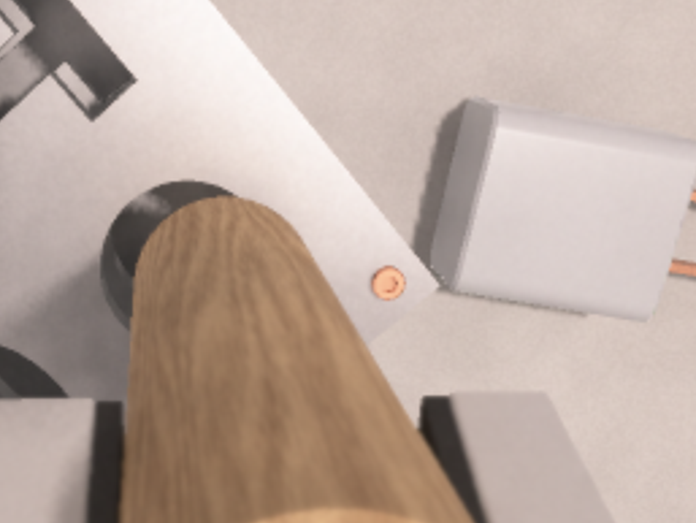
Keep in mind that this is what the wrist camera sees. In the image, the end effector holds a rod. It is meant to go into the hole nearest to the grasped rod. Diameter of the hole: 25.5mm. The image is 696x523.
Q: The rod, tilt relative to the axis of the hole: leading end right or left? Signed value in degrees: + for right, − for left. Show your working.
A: Leading end at [224, 288]
50 mm back along its center line: [249, 390]
If it were straight, that would be at [241, 395]
The difference has a component of 8.1 px right
At about 9.64 px/mm, that's 8.1 / 9.64 = 0.8 mm
Its rear end leans asin(0.8 / 50) = 1° that way, so its leading end points left
=> -1
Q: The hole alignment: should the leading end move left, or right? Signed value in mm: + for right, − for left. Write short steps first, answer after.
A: Leading end at [224, 288], hole at [187, 269]
Gap along the axis ≈ 9.9 mm
Pushed straight in, it lands at [222, 273]
Its miss has a component of 35.0 px right
Scale that way ≈ 6.85 px/mm
Offset = 35.0 / 6.85 = 5.1 mm
=> -5.1
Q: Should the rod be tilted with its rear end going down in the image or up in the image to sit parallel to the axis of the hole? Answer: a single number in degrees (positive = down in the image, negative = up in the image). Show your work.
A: Leading end at [224, 288]
50 mm back along its center line: [249, 390]
If it were straight, that would be at [241, 395]
The difference has a component of 4.3 px up in the image
At about 9.25 px/mm, that's 4.3 / 9.25 = 0.5 mm
Its rear end leans asin(0.5 / 50) = 1° that way, so its leading end points down in the image
=> +1
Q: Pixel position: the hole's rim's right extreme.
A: [274, 269]
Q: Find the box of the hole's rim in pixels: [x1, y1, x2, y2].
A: [100, 180, 274, 353]
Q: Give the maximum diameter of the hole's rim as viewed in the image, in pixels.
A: 174
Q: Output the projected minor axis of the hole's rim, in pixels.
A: 172
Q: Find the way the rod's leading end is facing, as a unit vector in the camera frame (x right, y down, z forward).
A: [-0.03, -0.36, 0.93]
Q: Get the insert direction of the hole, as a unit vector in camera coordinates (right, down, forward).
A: [-0.01, -0.37, 0.93]
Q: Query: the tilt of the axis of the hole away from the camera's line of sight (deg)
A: 12
